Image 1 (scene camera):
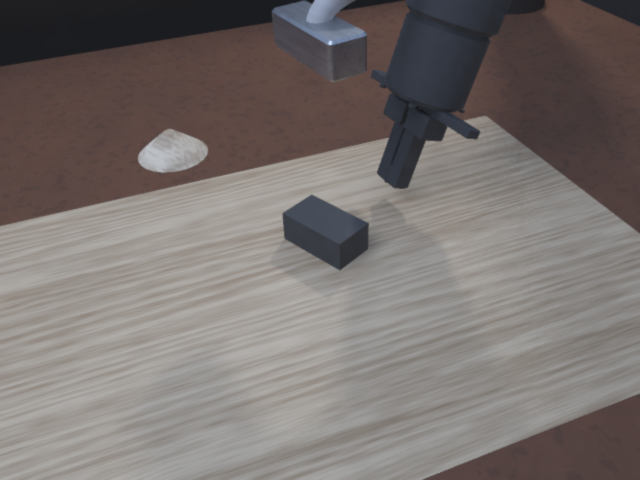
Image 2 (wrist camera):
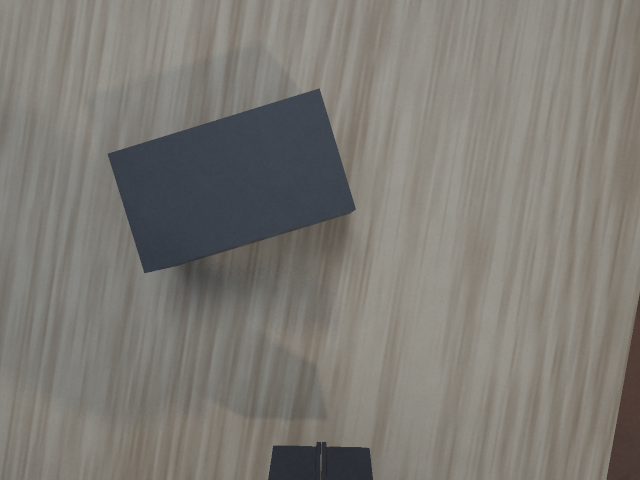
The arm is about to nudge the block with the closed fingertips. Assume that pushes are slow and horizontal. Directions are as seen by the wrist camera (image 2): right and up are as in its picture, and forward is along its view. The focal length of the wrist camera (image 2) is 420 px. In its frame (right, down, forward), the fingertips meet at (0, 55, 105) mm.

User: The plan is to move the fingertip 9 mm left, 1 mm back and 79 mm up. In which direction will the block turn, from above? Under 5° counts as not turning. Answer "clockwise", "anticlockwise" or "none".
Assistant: anticlockwise
